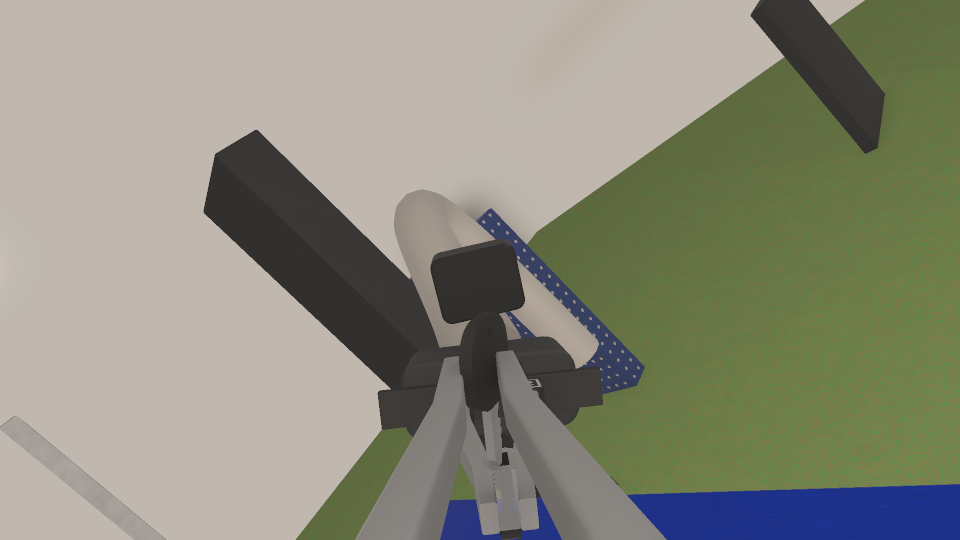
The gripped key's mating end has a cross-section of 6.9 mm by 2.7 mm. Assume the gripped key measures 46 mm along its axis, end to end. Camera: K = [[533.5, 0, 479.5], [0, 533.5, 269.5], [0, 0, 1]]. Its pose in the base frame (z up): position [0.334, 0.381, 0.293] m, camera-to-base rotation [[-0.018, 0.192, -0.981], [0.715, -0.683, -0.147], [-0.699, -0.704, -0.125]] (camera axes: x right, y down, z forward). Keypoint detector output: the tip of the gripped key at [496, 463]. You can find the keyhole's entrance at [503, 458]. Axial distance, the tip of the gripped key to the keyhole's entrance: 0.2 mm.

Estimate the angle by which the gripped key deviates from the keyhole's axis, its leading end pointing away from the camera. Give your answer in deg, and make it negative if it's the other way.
0

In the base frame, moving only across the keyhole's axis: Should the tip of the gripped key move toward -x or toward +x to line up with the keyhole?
-x

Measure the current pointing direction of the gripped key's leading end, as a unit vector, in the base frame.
[0.00, -0.62, -0.78]

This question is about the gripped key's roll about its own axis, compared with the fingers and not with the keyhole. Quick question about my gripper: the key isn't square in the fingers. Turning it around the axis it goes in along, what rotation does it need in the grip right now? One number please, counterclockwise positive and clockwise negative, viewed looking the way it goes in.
26°

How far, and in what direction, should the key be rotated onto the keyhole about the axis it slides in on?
26 degrees counterclockwise

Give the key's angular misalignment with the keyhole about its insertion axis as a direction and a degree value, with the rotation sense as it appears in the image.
clockwise 26 deg

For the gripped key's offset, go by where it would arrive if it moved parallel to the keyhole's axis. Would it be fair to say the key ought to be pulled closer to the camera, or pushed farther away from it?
pushed

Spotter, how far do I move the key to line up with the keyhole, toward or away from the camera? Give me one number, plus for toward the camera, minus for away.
-2.4 mm

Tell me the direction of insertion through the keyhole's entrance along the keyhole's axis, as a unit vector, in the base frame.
[0.00, -0.62, -0.78]

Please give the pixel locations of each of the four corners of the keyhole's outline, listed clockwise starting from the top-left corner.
[496, 453], [507, 451], [509, 465], [498, 466]

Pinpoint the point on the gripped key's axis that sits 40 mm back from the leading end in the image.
[483, 336]

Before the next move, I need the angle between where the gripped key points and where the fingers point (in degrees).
90°

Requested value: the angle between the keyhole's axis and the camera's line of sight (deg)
59°

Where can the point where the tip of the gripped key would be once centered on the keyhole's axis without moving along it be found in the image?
[503, 458]

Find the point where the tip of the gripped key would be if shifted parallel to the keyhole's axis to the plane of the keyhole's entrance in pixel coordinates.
[496, 463]
